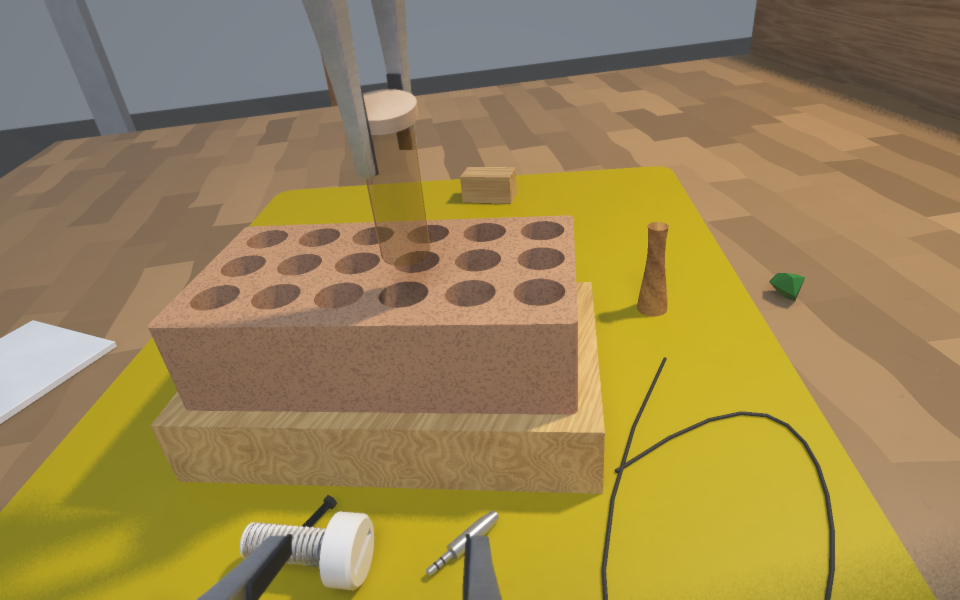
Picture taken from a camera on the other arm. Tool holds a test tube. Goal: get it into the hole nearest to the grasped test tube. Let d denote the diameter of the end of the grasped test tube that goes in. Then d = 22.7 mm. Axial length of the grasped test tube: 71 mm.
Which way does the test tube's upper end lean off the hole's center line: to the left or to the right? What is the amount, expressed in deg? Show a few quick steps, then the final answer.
Bottom at (405, 252)
50 mm back along its center line: (389, 154)
If it were straight, that would be at (387, 146)
The difference has a component of 0.0 px to the right
At about 2.45 px/mm, that's 0.0 / 2.45 = 0.0 mm
Its upper end leans asin(0.0 / 50) = 0° that way
Answer: 0°
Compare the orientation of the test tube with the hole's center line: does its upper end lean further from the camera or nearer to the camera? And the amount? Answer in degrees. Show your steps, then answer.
If it were straight, the test tube would be seen about 63° from end-on
It's seen about 53° from end-on
Its upper end leans 63 - 53 = 10° nearer to the camera, so its bottom points further from the camera
Answer: Nearer, 10°
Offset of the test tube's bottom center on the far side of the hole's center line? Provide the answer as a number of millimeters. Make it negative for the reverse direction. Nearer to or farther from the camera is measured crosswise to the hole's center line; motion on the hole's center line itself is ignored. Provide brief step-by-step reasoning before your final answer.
Bottom at (405, 252), hole at (403, 294)
Gap along the axis ≈ 20.9 mm
Pushed straight in, it lands at (412, 291)
Its miss has a component of 1.2 px further from the camera
Scale that way ≈ 1.06 px/mm
Offset = 1.2 / 1.06 = 1.1 mm
Answer: 1.1
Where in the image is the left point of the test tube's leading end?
(383, 256)
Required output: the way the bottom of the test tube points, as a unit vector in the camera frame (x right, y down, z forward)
[0.05, 0.74, 0.67]
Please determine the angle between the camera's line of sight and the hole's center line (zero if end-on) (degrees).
60°
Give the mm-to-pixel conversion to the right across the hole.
2.1
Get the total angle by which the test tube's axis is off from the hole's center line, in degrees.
10°
